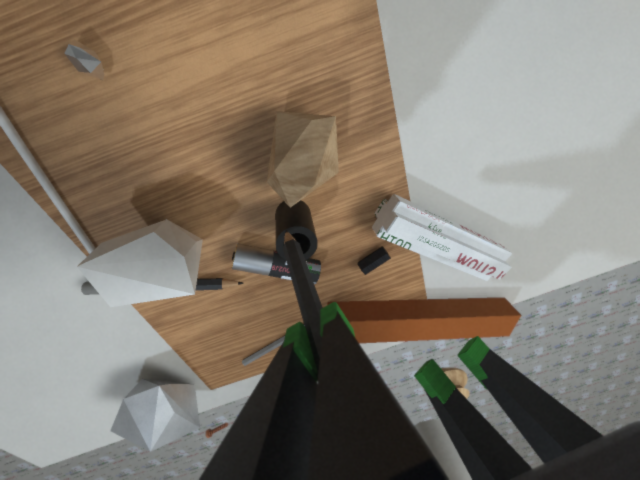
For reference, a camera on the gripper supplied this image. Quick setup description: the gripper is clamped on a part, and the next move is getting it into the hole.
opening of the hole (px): (296, 244)
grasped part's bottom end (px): (286, 230)
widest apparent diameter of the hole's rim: 27 px
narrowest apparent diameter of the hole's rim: 23 px
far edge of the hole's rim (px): (298, 256)
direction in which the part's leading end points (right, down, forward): [-0.26, -0.56, 0.78]
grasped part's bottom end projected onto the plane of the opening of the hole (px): (286, 230)
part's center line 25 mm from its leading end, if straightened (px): (287, 251)
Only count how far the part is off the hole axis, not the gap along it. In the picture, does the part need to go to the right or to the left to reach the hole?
It needs to go to the right.
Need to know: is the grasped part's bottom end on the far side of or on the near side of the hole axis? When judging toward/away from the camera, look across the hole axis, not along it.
near side
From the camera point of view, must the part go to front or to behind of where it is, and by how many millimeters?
To behind, 12 mm
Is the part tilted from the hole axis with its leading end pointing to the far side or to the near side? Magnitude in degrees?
4 degrees to the near side
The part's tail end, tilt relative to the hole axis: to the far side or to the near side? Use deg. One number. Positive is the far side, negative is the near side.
+4
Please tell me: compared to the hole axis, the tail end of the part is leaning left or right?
right
